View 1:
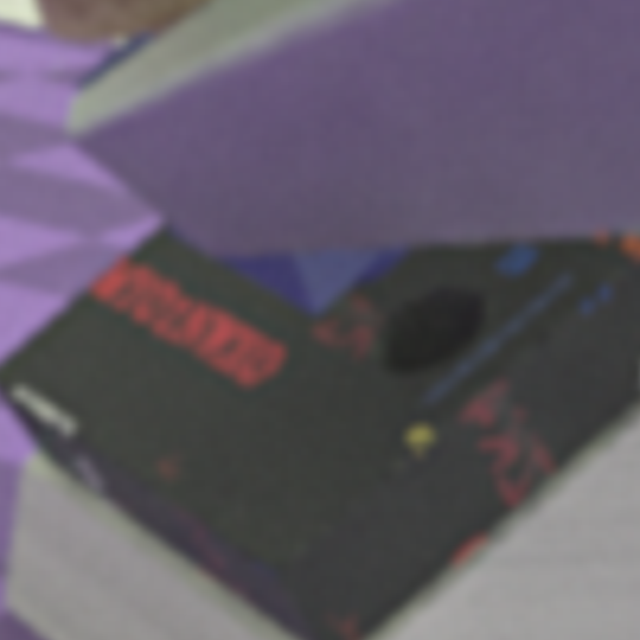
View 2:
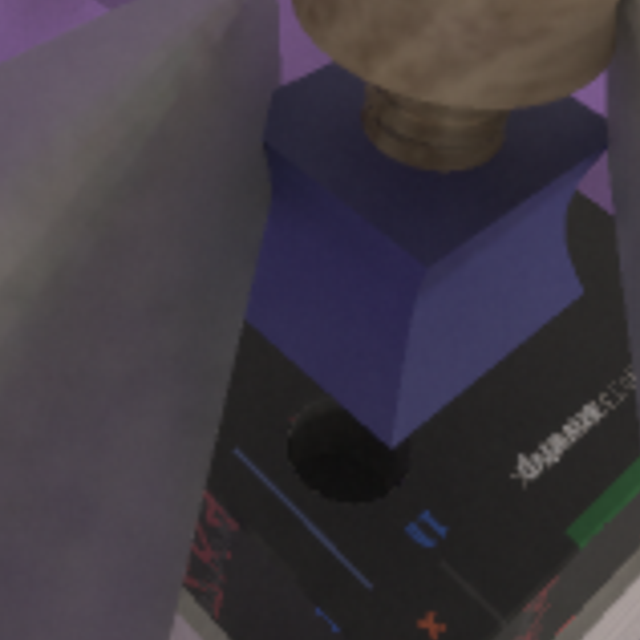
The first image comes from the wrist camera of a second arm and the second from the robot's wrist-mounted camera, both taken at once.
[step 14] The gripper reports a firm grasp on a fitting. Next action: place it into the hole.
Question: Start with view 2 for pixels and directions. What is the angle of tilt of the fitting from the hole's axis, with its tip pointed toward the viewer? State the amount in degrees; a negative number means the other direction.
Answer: 0

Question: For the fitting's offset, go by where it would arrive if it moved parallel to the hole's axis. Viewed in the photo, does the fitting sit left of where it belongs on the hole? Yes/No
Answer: No

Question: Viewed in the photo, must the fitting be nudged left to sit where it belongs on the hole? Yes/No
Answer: Yes

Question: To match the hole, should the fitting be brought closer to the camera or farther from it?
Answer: Closer

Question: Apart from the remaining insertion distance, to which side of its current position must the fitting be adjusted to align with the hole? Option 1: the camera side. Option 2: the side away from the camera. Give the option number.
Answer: 1
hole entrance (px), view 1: [429, 329]
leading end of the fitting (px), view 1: [367, 247]
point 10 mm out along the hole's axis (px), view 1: [377, 236]
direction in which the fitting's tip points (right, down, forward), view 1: [0.51, 0.60, 0.62]
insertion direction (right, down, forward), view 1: [0.49, 0.64, 0.59]
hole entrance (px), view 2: [349, 447]
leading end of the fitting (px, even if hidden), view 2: [388, 352]
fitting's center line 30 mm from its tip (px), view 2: [450, 32]
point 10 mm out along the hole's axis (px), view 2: [373, 352]
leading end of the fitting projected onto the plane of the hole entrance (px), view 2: [368, 428]
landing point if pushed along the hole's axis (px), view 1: [410, 323]

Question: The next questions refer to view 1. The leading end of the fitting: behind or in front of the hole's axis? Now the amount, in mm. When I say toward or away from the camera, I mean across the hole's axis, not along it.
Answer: behind, 2.2 mm

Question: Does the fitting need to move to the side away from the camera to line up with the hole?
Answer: No
